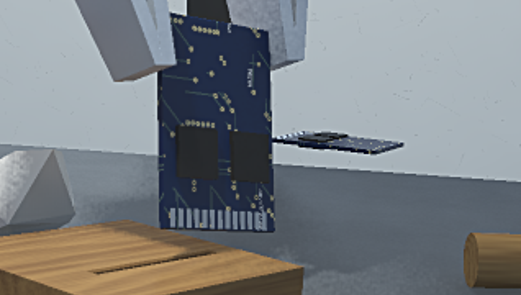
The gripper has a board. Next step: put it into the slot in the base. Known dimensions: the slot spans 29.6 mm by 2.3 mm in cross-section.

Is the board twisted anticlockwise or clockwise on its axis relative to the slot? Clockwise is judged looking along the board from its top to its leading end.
clockwise

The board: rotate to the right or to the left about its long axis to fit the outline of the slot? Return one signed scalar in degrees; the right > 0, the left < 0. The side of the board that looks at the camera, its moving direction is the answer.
3.0

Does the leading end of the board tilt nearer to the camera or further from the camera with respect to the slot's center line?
nearer

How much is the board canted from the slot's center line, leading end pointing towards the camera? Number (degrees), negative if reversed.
15.8

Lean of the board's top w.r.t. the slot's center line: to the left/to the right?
left

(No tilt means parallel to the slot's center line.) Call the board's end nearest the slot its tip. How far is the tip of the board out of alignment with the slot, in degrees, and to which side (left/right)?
3.8 degrees, right

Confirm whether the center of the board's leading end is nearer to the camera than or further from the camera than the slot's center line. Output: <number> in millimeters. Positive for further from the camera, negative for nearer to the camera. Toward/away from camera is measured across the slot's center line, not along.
10.6

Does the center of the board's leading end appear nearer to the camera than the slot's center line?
no

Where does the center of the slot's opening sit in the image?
x=155, y=261

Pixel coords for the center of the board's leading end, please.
x=219, y=230

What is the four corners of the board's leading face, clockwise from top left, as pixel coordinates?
x=159, y=229, x=164, y=228, x=274, y=232, x=269, y=232

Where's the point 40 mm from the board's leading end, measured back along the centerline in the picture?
x=215, y=32

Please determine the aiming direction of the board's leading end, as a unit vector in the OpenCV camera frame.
[0.03, 0.99, -0.13]

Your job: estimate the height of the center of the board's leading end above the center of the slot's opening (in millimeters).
4.2 mm

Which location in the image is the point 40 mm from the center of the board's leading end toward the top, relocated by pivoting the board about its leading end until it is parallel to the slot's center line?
x=229, y=28

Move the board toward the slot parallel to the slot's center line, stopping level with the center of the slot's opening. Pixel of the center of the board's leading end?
x=218, y=251

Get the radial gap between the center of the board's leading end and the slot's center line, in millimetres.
16.0 mm
